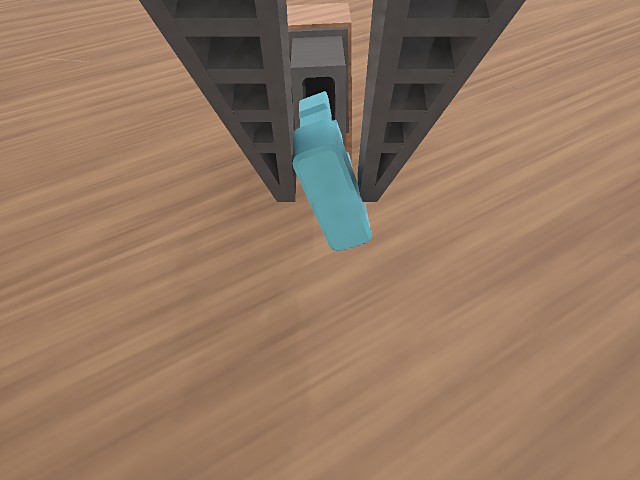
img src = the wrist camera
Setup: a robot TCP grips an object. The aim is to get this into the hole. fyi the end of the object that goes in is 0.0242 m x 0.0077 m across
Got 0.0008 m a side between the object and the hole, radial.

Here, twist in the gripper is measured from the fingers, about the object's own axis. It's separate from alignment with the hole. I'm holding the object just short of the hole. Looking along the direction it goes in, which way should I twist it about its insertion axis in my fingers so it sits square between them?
Clockwise
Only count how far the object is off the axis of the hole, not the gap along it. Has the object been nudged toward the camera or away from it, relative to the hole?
Toward it
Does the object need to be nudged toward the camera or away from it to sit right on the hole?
Away from it
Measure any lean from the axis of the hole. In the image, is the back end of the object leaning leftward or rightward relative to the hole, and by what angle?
Rightward, 2.0°
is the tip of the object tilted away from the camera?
yes
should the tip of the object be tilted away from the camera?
no
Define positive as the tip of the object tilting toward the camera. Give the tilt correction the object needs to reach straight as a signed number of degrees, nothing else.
2.5
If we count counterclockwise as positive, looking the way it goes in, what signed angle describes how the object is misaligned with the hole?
17.3°
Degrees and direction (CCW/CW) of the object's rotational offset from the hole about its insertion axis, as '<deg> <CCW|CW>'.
17.3 CCW
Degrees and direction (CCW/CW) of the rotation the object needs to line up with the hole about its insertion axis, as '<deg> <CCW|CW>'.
17.3 CW
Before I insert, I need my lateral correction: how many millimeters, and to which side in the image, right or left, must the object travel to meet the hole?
1 mm, left
